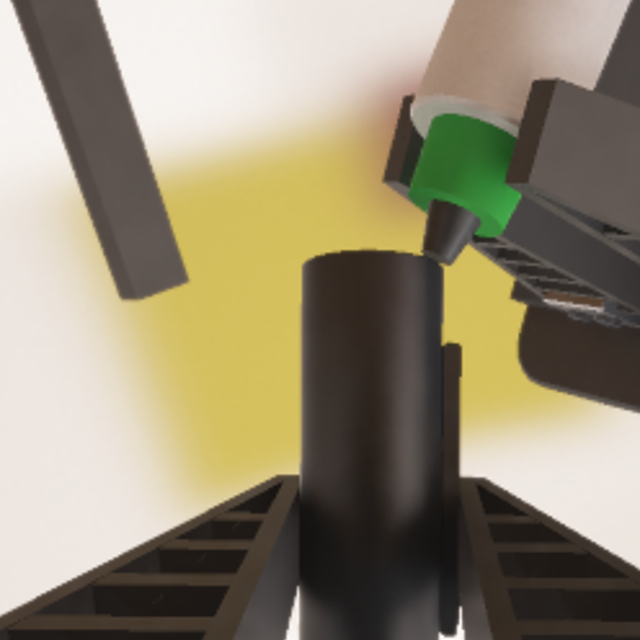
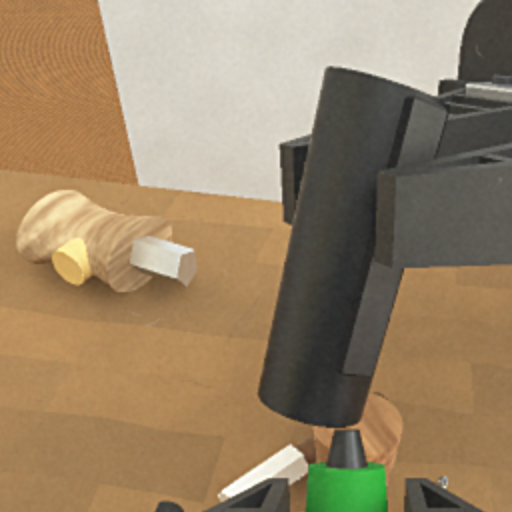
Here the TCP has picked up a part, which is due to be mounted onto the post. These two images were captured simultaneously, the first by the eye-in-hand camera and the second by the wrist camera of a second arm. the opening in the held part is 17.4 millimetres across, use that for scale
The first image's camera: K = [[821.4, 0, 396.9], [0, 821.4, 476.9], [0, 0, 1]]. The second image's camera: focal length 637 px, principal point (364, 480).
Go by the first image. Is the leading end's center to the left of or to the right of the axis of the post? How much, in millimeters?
7.8 mm left

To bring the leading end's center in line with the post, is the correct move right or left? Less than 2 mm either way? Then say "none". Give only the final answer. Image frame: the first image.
right

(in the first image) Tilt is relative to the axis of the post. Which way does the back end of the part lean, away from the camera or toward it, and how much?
Toward the camera, 3 degrees.

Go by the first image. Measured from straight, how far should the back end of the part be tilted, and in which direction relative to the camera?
3°, away from the camera

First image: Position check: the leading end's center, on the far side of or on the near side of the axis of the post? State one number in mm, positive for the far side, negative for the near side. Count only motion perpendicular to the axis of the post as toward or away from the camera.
+3.2

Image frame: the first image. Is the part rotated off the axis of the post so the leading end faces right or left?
left

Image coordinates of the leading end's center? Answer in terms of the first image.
(372, 267)

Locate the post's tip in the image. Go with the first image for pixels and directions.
(436, 258)

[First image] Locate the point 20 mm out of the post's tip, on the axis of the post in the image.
(382, 391)

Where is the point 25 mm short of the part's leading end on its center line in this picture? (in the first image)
(371, 443)

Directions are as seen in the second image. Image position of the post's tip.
(346, 429)

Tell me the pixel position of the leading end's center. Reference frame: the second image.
(309, 405)

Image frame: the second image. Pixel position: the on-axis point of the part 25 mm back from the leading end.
(342, 273)

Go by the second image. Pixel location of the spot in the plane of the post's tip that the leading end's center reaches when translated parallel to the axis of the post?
(310, 427)

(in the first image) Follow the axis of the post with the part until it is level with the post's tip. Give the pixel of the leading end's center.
(383, 240)

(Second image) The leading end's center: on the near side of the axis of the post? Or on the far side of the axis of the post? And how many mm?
4.8 mm to the far side
